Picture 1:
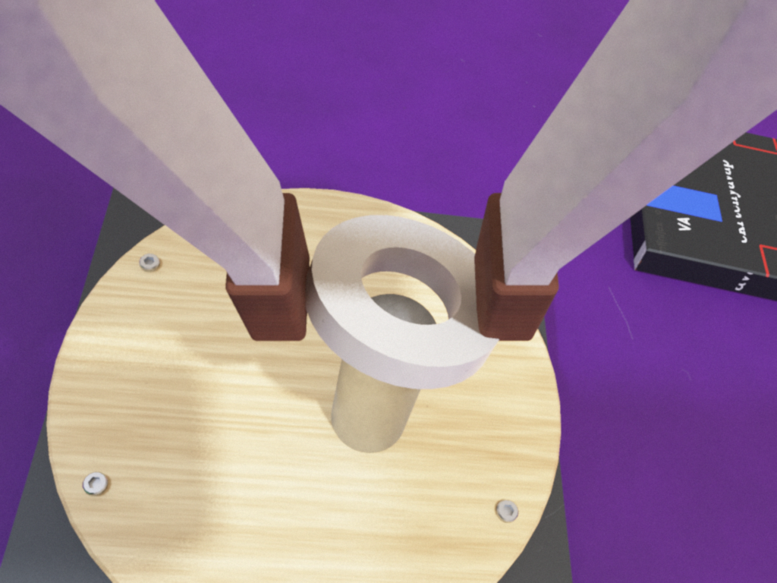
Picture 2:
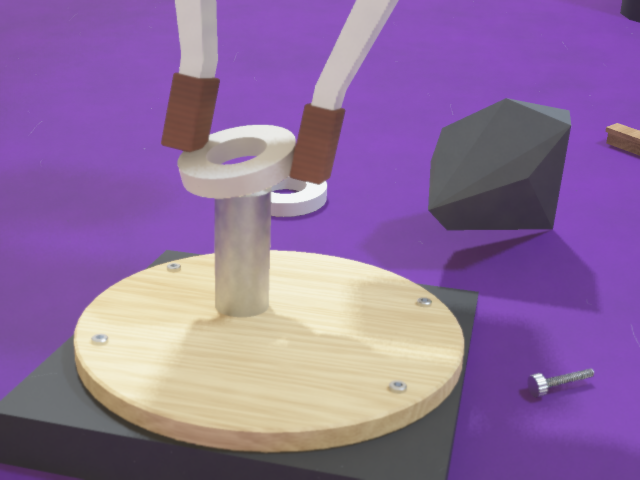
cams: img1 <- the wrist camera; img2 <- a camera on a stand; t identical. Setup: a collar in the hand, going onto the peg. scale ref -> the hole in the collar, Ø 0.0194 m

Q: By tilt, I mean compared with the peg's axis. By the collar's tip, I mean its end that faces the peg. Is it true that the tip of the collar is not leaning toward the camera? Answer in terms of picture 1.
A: No
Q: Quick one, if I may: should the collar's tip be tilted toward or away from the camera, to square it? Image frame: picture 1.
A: Away
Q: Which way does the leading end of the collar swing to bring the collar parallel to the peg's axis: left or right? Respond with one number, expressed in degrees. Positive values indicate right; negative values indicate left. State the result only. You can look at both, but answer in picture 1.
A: 6
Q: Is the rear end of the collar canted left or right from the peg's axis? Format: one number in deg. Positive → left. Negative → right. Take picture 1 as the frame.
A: -6
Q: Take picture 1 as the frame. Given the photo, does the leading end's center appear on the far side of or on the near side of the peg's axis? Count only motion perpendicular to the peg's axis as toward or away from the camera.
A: Far side
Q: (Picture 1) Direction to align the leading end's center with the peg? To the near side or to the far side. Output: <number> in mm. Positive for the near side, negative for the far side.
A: 1.7
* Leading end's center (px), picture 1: (400, 308)
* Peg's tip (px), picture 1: (393, 333)
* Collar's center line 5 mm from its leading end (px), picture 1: (408, 290)
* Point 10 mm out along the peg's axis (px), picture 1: (401, 306)
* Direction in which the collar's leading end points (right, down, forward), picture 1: [-0.30, 0.67, 0.67]
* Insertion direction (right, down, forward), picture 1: [-0.15, 0.54, 0.83]
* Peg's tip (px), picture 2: (243, 187)
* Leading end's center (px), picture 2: (241, 169)
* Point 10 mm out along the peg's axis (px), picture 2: (243, 157)
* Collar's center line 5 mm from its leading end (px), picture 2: (237, 155)
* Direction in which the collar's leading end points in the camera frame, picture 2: [0.16, 0.85, 0.50]
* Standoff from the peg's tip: 6.5 mm
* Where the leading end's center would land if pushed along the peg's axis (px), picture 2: (240, 189)
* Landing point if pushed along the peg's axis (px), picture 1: (395, 325)
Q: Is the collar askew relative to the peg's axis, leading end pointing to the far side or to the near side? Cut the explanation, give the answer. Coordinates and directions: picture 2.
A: Far side
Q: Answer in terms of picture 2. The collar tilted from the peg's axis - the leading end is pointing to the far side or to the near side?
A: Far side
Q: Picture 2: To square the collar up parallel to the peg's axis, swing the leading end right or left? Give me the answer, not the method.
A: Left
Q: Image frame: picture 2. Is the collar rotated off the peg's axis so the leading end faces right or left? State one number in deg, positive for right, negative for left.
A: 12
